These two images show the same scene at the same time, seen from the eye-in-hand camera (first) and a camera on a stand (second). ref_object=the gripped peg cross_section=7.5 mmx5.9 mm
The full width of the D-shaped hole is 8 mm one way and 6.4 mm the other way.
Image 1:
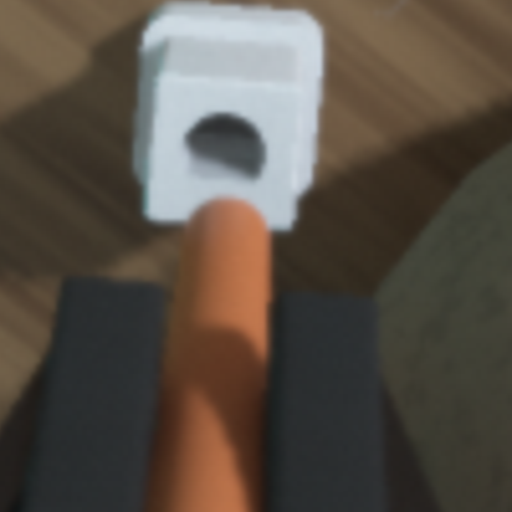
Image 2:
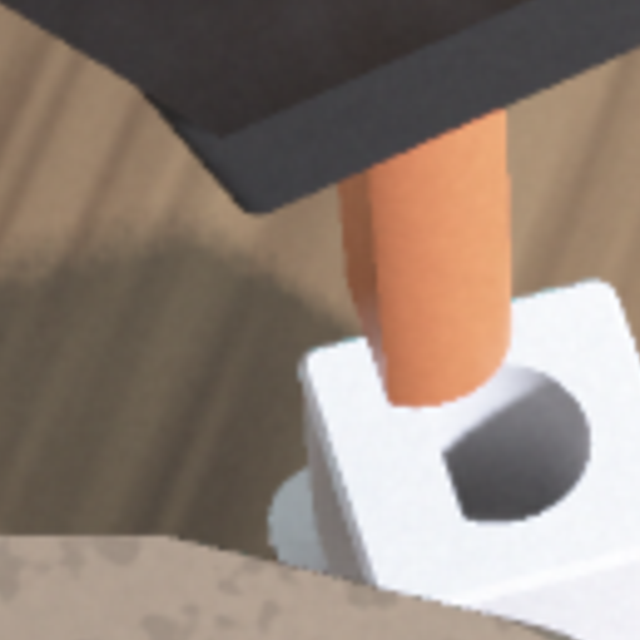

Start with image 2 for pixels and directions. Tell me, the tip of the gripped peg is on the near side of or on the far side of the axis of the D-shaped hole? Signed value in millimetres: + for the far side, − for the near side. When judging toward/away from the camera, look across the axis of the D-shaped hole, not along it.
-1.6

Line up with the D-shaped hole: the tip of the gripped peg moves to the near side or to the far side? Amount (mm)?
1.6 mm to the far side

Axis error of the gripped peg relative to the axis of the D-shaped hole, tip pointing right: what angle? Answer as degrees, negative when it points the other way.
0

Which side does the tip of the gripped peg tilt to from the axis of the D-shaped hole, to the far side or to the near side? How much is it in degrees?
0°

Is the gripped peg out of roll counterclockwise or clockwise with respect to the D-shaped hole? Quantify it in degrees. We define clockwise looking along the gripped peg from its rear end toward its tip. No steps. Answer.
0°
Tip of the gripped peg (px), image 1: [225, 238]
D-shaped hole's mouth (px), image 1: [223, 154]
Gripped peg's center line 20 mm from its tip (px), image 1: [216, 343]
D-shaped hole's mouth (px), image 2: [496, 442]
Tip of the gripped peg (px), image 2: [418, 328]
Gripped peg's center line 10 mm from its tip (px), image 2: [408, 186]
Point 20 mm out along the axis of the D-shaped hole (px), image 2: [484, 171]
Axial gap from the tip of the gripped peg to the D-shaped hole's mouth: 11.6 mm
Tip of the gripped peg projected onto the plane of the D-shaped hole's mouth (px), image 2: [428, 479]
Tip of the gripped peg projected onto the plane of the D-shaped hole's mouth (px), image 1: [230, 189]
